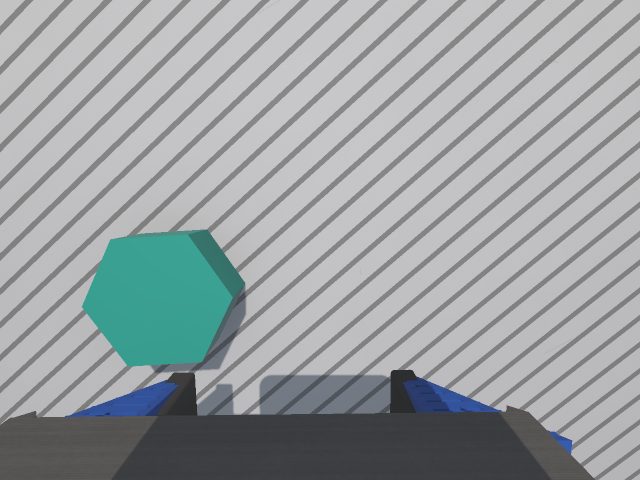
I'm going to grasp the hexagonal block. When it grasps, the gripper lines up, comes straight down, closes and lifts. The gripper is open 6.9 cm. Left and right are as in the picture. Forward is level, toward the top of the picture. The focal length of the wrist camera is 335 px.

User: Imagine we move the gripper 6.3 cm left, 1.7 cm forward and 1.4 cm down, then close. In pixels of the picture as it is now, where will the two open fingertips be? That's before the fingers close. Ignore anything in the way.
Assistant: [47, 334] and [222, 332]

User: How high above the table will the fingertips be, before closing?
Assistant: 3.4 cm

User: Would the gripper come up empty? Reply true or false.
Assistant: true

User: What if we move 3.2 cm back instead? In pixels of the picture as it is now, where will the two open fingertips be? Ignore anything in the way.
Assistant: [200, 477] and [387, 475]

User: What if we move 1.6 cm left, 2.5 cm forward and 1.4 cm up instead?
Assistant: [123, 346] and [348, 344]
